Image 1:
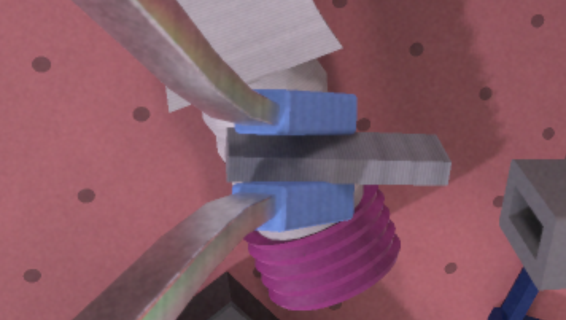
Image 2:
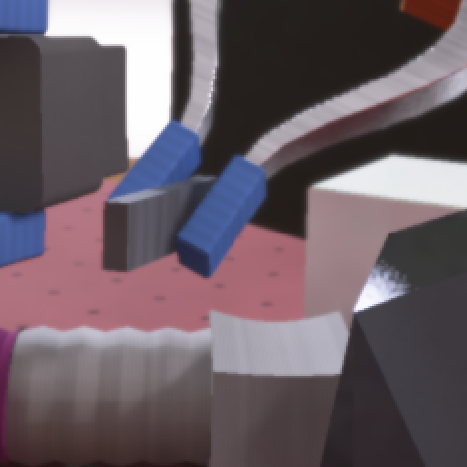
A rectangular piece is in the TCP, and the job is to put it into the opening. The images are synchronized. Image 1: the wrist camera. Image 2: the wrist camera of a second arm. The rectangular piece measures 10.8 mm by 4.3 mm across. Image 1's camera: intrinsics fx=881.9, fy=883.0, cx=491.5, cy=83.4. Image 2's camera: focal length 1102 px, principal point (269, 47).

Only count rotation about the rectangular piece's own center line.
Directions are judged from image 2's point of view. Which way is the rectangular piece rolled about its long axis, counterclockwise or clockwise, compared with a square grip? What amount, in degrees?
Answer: counterclockwise, 23°

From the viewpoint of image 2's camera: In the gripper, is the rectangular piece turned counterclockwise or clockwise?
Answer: counterclockwise
